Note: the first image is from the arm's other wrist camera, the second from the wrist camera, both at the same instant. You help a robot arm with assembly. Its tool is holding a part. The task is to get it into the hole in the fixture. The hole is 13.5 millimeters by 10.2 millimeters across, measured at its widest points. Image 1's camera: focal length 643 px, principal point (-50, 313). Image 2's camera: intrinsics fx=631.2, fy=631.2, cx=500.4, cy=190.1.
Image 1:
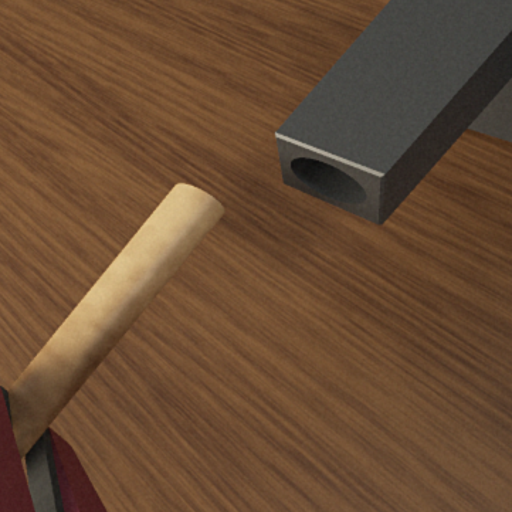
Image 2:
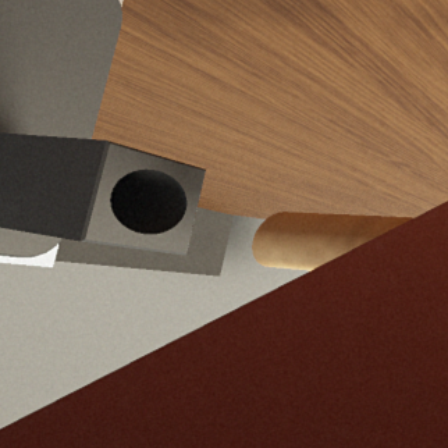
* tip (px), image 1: (199, 199)
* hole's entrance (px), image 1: (327, 180)
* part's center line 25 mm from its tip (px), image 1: (110, 307)
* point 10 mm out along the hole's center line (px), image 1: (287, 226)
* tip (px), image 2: (278, 238)
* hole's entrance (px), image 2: (150, 202)
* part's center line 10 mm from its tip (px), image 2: (326, 242)
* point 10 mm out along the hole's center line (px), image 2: (196, 207)
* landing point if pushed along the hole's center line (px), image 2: (219, 230)
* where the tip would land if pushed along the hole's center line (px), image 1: (249, 141)
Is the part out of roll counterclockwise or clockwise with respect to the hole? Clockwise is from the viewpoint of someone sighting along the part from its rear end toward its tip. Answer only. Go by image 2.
counterclockwise
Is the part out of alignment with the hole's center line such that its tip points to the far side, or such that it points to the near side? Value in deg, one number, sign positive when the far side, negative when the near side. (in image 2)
0
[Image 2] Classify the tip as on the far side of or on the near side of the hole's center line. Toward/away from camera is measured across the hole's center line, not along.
far side
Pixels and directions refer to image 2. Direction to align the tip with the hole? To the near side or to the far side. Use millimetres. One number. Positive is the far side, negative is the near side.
-14
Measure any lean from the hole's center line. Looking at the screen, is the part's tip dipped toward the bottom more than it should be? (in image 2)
Yes
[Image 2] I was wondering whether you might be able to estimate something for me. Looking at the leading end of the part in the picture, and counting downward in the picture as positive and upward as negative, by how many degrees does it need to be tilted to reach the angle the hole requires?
-3°
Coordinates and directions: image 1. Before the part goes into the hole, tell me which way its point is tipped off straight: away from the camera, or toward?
Toward
